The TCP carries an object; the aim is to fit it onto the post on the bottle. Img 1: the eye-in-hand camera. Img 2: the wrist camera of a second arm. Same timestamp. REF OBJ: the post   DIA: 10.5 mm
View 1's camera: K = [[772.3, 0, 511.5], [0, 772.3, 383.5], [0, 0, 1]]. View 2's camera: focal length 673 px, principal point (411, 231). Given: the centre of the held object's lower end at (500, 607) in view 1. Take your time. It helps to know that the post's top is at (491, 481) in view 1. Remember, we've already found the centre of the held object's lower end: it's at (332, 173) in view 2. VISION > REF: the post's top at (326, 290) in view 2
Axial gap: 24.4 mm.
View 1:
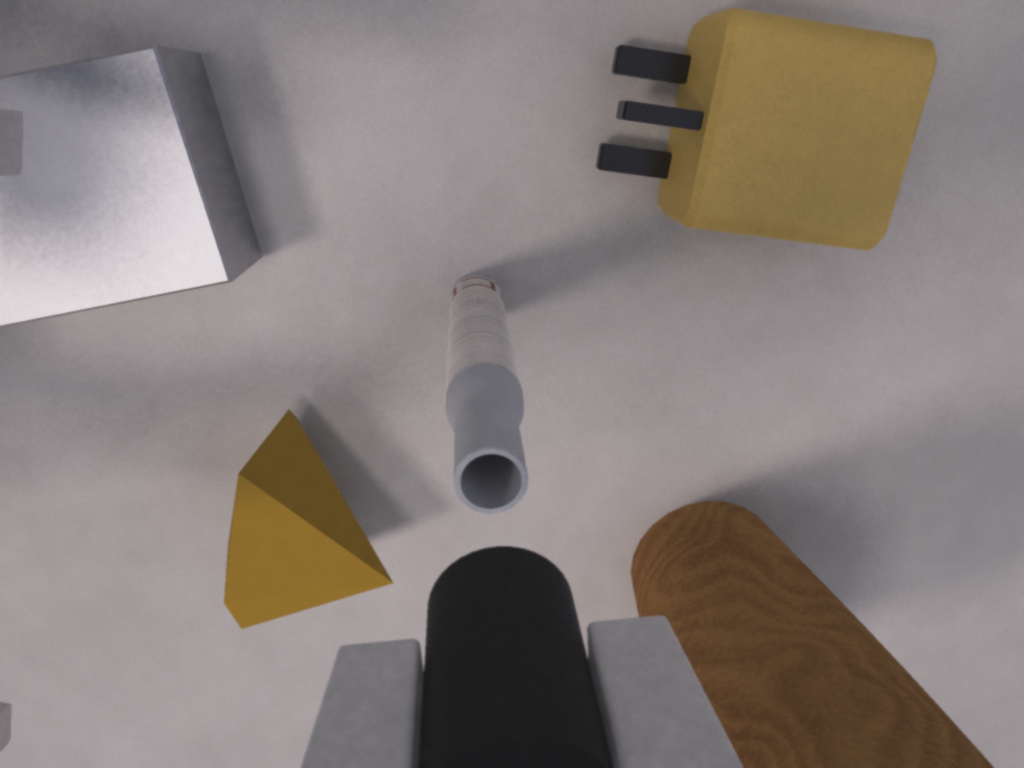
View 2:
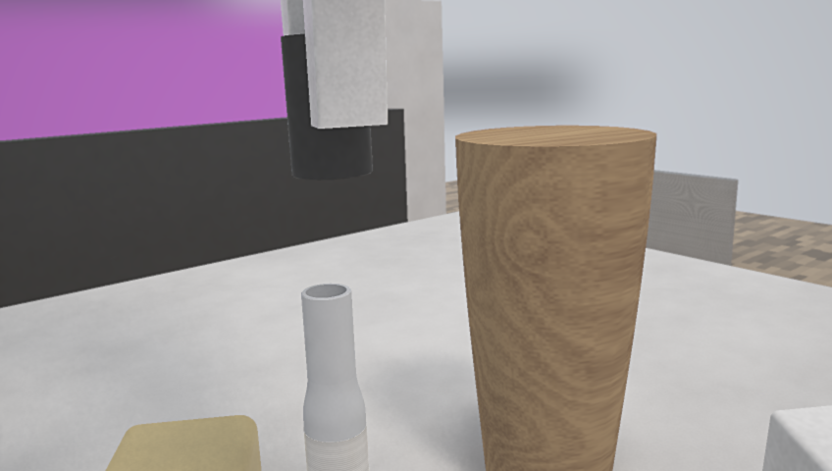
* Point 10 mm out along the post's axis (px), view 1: (494, 518)
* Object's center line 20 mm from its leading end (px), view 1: (513, 749)
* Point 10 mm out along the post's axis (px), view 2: (323, 244)
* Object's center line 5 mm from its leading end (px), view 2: (331, 148)
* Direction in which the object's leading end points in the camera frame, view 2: [0.04, 0.97, 0.24]
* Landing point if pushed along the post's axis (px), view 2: (339, 289)
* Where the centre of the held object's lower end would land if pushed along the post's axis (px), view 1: (491, 500)
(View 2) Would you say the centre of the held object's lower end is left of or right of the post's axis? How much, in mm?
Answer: Right, 2.9 mm
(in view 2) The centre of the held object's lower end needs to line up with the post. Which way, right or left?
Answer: Left
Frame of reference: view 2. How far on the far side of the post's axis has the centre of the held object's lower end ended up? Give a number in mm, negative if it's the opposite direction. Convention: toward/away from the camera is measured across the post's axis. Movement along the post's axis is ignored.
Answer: 0.5
